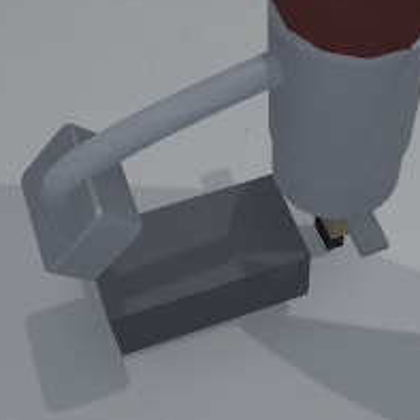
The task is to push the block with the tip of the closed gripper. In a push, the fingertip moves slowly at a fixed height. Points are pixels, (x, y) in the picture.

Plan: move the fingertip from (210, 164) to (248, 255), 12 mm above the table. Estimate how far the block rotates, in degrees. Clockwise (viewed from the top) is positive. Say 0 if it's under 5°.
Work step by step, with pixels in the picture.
In the picture, it goes mostly down.
The center of mass is at (198, 263). Projected to the push's height, it's at (199, 271).
The push's line passes right of the center of mass.
Pushing down, right of the center of mass, turns it clockwise.
Answer: 37
